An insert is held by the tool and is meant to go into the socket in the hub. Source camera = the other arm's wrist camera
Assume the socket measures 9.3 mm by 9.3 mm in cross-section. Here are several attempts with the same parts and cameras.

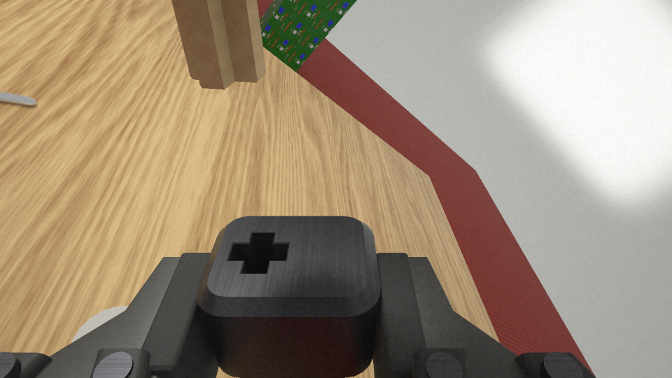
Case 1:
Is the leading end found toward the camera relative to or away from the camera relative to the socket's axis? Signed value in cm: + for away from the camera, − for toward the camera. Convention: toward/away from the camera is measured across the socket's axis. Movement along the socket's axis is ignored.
-0.1
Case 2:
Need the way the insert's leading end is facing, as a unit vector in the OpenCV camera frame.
[0.02, 0.82, 0.57]

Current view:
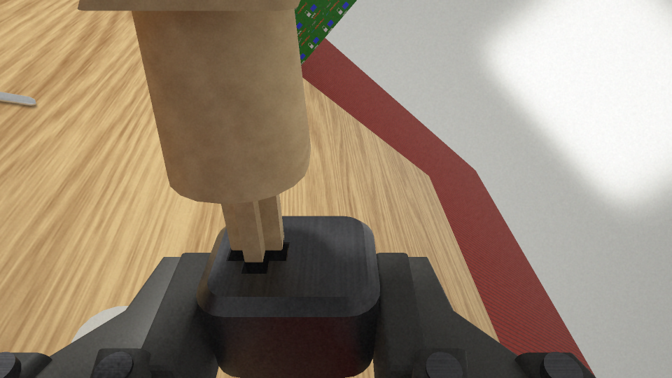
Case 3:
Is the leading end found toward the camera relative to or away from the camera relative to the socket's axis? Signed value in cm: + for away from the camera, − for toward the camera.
0.0
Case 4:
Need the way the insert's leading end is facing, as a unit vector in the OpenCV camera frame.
[0.00, 0.81, 0.58]

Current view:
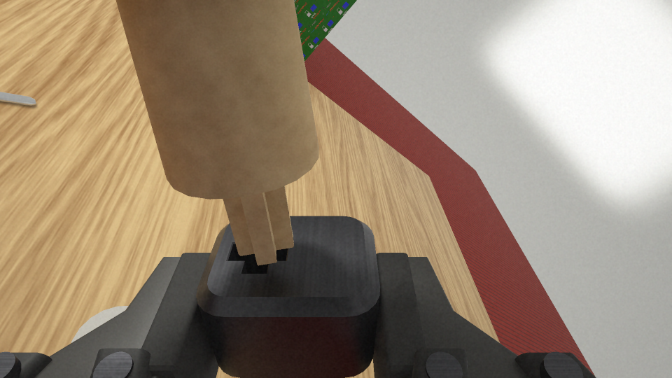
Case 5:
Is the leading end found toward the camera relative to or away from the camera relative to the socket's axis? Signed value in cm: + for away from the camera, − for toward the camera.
-0.3
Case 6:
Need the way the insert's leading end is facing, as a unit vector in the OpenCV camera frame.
[0.06, 0.82, 0.57]

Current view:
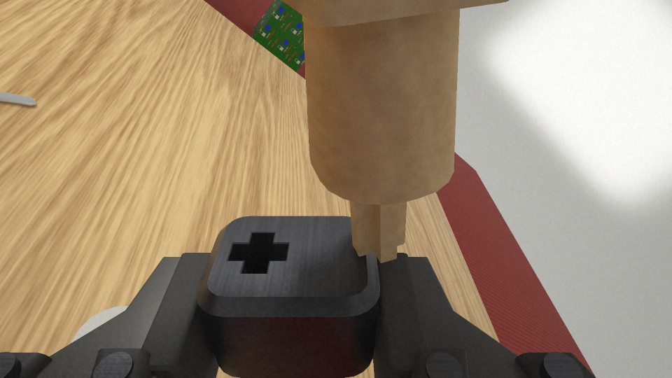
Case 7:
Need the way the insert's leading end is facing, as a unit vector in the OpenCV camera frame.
[0.07, 0.82, 0.57]

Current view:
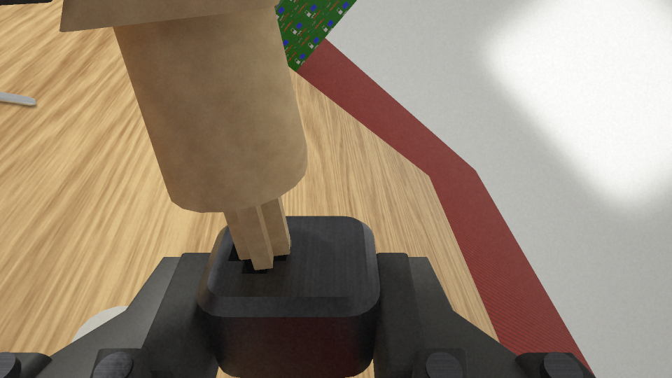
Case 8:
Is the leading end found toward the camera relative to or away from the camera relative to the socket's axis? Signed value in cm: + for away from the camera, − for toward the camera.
-0.1
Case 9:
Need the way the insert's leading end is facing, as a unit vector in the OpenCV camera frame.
[0.10, 0.81, 0.57]

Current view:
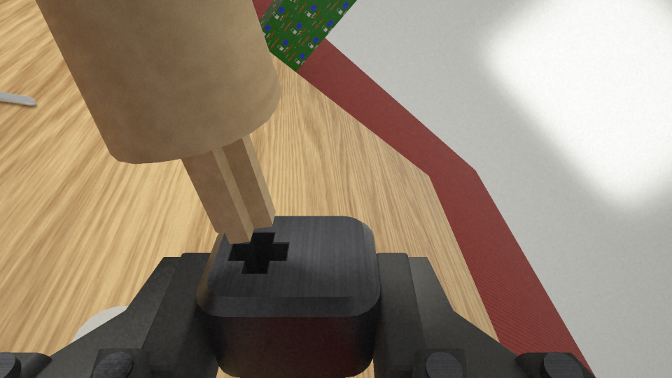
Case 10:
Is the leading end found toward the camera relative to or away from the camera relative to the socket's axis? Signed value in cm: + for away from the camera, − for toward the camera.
-0.4
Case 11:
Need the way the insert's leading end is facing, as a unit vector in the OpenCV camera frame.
[0.17, 0.81, 0.56]
